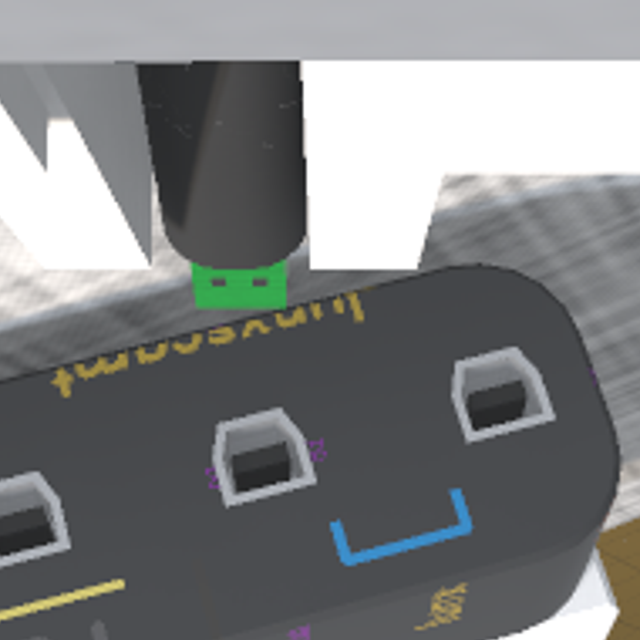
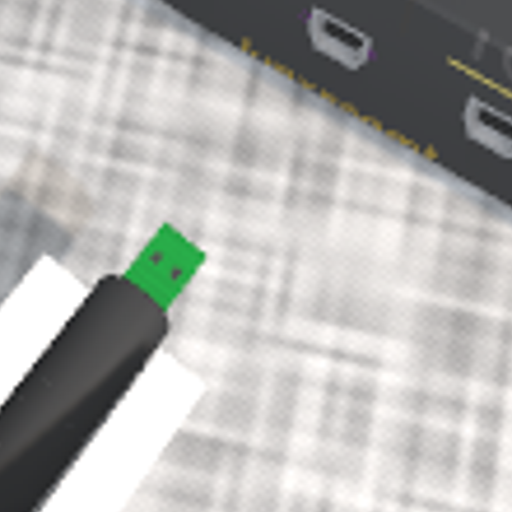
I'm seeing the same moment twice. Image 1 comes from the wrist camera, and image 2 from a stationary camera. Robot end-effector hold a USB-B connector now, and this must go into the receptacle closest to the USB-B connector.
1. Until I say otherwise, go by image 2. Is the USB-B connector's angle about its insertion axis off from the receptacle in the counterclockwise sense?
No.
